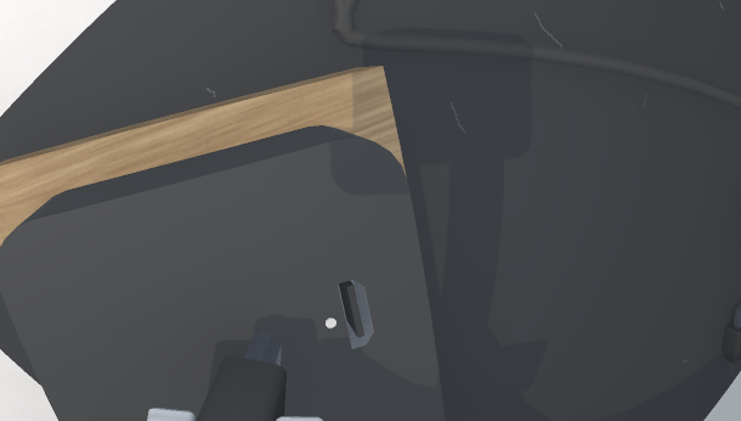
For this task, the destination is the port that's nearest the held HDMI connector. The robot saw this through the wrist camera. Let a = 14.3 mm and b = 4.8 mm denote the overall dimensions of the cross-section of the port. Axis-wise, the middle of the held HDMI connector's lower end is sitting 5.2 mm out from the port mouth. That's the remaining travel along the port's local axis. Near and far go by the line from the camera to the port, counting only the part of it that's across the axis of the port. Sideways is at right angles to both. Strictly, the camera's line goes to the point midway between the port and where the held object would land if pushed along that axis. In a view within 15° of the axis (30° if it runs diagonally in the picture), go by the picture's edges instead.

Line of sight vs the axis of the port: 31°
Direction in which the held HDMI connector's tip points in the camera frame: [0.23, -0.36, 0.90]
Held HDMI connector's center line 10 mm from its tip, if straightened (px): (276, 390)
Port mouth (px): (357, 313)

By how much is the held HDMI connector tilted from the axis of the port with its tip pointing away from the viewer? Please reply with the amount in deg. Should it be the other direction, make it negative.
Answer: -7
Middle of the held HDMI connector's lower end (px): (268, 359)
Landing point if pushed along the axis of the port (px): (264, 345)

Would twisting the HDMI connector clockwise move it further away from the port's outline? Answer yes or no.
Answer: Yes

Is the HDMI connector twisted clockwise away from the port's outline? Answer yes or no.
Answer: Yes

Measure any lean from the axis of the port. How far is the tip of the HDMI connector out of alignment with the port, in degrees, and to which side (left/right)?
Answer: 26 degrees, right

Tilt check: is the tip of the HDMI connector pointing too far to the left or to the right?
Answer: right
